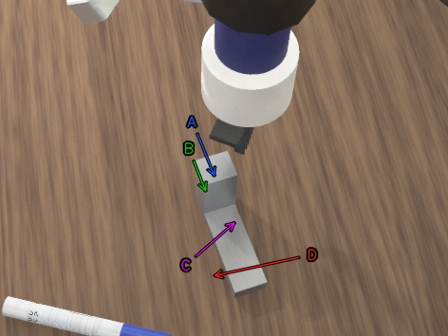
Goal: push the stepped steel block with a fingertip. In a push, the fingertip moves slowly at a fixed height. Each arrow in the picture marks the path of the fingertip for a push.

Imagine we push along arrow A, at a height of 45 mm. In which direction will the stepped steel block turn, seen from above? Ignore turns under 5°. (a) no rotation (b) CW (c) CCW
a
